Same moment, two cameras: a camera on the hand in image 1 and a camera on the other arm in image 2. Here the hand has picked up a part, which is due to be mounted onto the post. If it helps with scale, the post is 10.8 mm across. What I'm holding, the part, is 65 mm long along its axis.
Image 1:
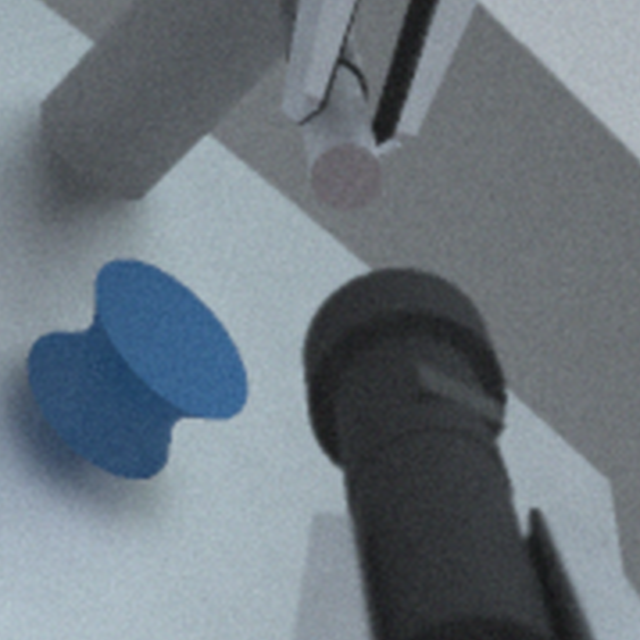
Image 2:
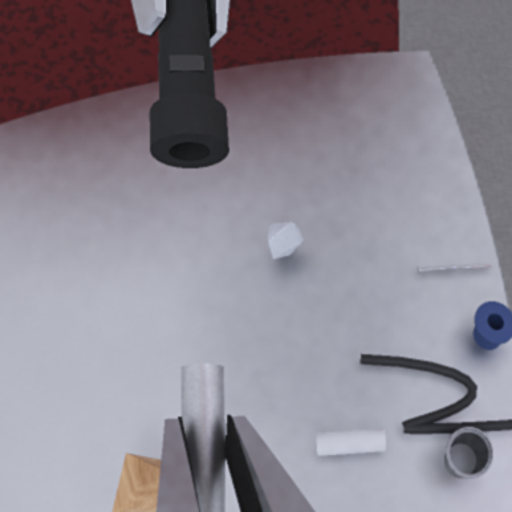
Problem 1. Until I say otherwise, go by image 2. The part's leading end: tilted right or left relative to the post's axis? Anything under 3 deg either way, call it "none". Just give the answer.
none
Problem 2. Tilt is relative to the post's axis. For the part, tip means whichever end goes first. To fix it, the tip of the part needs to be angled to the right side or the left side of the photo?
It needs to be angled to the right side.
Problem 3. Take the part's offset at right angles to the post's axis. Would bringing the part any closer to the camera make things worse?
Yes
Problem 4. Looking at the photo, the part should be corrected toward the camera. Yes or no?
No
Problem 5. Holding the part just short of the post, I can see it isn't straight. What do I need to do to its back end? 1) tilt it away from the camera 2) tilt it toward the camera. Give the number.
1
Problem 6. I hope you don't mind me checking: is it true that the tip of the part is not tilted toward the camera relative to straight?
Yes
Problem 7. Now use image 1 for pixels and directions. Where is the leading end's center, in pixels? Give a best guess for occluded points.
(396, 354)
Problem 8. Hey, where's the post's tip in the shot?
(346, 177)
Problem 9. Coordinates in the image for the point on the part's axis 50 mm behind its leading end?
(449, 593)
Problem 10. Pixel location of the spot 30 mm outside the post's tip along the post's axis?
(362, 258)
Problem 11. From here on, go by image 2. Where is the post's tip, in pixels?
(202, 367)
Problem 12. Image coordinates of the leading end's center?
(189, 151)
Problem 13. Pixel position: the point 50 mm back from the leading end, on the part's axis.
(183, 18)
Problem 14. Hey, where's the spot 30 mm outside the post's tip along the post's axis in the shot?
(198, 253)
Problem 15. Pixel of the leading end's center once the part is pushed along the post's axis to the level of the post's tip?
(199, 366)
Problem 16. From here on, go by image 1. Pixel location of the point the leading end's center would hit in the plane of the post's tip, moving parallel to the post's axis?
(357, 169)
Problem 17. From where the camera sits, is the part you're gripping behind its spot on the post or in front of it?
In front
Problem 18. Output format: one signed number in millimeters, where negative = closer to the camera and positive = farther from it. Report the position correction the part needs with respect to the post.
0.9
